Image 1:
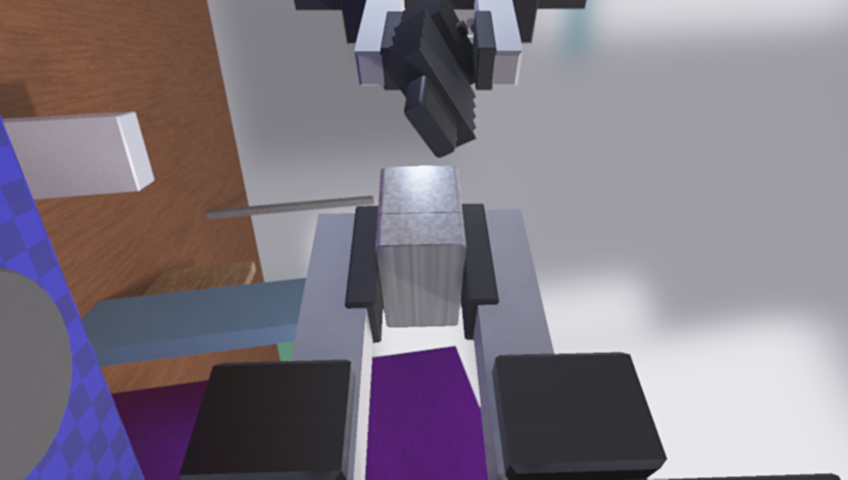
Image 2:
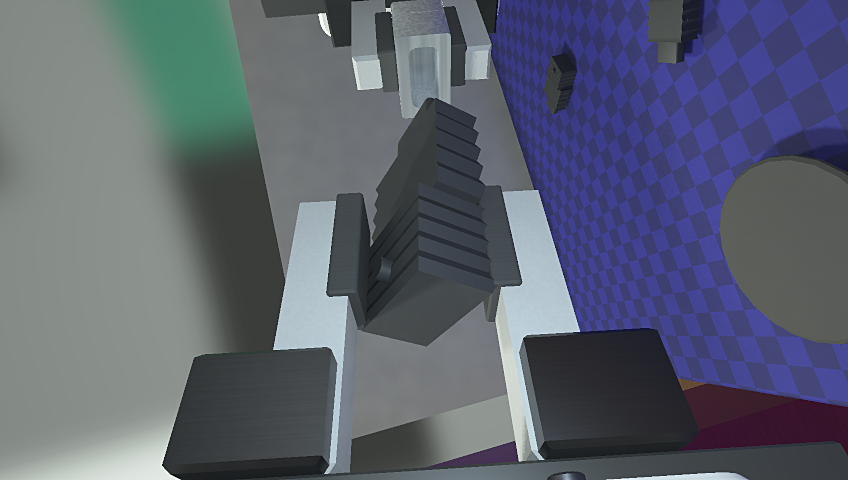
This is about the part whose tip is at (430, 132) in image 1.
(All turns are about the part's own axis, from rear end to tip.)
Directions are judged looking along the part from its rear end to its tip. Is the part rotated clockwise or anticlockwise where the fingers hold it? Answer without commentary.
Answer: clockwise
